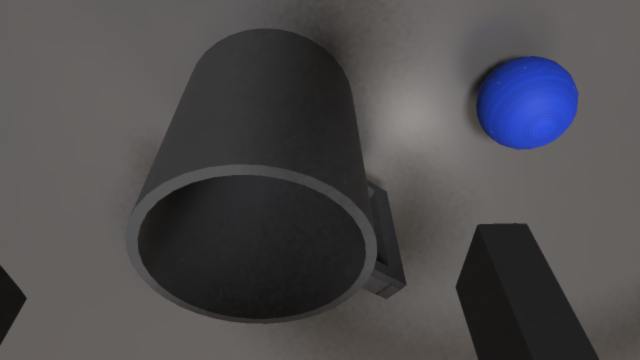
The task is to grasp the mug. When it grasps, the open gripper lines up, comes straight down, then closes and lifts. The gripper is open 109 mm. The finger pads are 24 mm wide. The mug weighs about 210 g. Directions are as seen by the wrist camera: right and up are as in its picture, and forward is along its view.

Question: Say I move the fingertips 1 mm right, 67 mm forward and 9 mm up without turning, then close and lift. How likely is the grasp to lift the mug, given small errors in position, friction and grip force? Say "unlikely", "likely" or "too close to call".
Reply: likely
